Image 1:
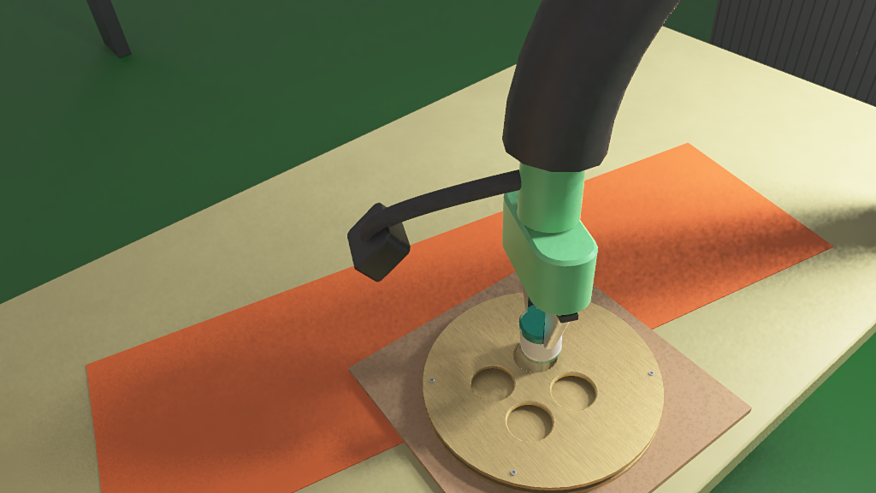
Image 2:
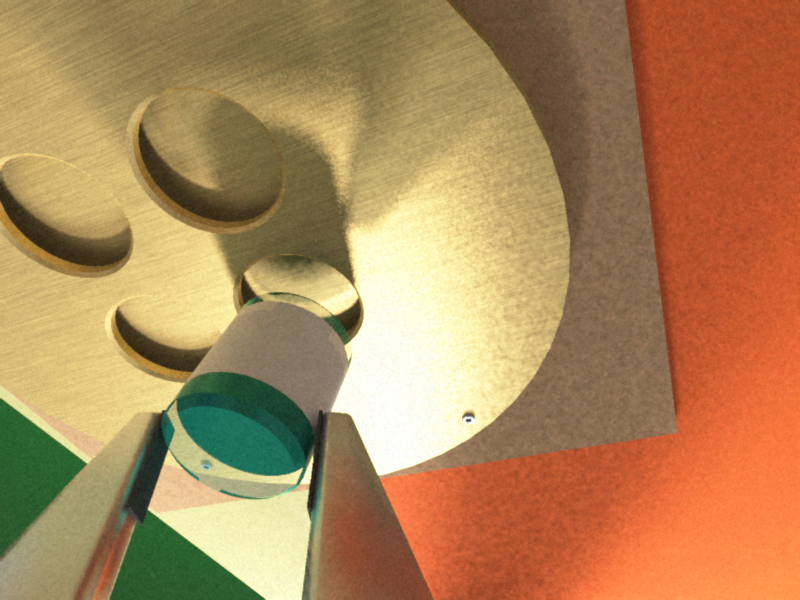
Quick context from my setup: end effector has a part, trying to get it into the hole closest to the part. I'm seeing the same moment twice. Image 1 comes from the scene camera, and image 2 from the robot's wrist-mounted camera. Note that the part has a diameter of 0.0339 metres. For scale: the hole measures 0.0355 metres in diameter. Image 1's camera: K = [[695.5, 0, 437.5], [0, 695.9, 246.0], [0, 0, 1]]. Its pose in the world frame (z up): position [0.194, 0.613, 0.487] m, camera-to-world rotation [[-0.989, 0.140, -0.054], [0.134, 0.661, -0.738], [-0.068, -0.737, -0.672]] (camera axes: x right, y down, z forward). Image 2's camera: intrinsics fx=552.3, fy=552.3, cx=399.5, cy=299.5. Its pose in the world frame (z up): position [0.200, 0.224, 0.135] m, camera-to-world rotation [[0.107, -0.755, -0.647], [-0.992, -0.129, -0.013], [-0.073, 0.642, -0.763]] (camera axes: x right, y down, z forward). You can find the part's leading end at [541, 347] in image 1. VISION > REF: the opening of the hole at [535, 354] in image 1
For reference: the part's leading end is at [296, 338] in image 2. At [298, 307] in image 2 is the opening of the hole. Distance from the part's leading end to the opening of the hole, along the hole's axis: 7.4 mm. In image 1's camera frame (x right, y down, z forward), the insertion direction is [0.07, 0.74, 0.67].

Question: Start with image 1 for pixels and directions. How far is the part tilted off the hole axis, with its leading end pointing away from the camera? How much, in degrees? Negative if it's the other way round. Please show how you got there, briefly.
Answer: If it were straight, the part would be seen about 39° from end-on
It's seen about 31° from end-on
Its rear end leans 39 - 31 = 8° towards the camera, so its leading end points away from the camera
Answer: 8

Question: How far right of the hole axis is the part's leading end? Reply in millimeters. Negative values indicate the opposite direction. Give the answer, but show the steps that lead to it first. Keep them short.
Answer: Leading end at [541, 347], hole at [535, 354]
Gap along the axis ≈ 7.4 mm
Pushed straight in, it lands at [540, 353]
Its miss has a component of 5.4 px right
Scale that way ≈ 1.19 px/mm
Offset = 5.4 / 1.19 = 4.5 mm
Answer: 4.5

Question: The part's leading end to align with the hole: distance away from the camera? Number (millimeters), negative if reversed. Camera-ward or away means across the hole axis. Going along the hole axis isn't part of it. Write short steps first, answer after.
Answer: Image 1: leading end at [541, 347], hole at [535, 354]
Image 2: leading end at [296, 338], hole at [298, 307]
Let g be the gap along the axis, d the offset away from image 1's camera, and s the offset to the right in image 1
s ≈ 4.5 mm
In image 1 it looks 6.3 mm out along the axis: 0.63 g + 0.78 d = 6.3
In image 2 it looks 2.0 mm across the axis (right is positive): 1.0 d - 0.03 s = 2.0
Solving: g = 7.4 mm, d = 2.1 mm
Answer: -2.1

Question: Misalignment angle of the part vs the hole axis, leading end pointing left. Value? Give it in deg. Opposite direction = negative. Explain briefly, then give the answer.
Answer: Leading end at [541, 347]
30 mm back along its center line: [540, 328]
If it were straight, that would be at [542, 324]
The difference has a component of 1.6 px left
At about 1.25 px/mm, that's 1.6 / 1.25 = 1.3 mm
Its rear end leans asin(1.3 / 30) = 2° that way, so its leading end points right
Answer: -2
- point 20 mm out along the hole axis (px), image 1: [536, 339]
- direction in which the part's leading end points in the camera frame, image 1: [0.13, 0.63, 0.77]
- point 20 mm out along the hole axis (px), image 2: [282, 358]
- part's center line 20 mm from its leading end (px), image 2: [268, 387]
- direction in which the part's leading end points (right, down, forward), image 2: [0.20, -0.56, 0.81]
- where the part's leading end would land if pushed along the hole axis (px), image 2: [301, 320]

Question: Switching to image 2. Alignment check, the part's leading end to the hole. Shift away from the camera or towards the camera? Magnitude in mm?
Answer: 4.6 mm towards

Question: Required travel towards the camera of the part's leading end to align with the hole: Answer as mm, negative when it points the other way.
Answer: 4.6
